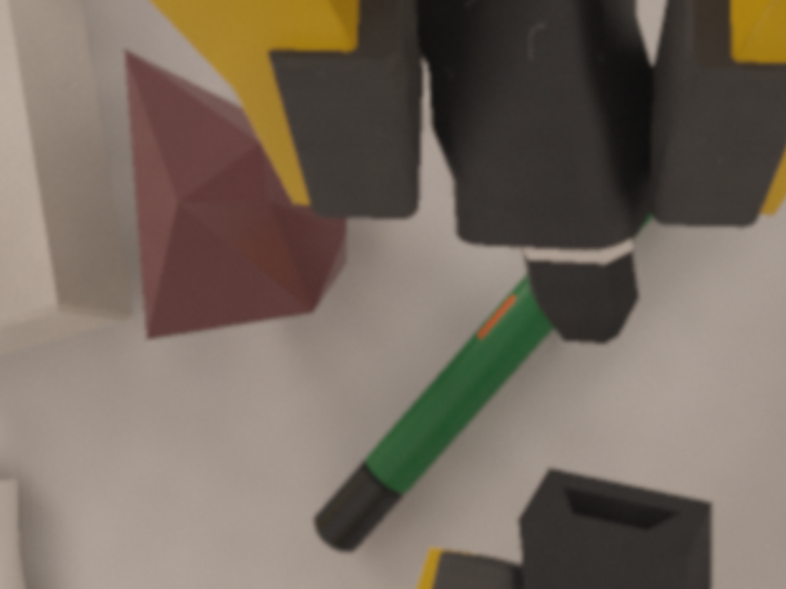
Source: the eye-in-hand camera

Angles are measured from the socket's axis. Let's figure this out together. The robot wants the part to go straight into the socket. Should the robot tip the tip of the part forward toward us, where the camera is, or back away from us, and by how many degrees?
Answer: Back away from us, 2.3 degrees.

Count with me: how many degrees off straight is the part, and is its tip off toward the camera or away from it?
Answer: 2.3 degrees, toward the camera.

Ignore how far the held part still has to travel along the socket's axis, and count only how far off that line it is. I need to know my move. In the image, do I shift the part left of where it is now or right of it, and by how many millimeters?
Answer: Right of it, 2.2 mm

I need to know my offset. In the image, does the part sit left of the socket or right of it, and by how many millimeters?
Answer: Left of it, 2.2 mm

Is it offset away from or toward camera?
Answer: Toward

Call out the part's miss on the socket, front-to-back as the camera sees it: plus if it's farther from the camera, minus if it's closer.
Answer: -1.2 mm

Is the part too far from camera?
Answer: No

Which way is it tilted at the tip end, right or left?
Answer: right
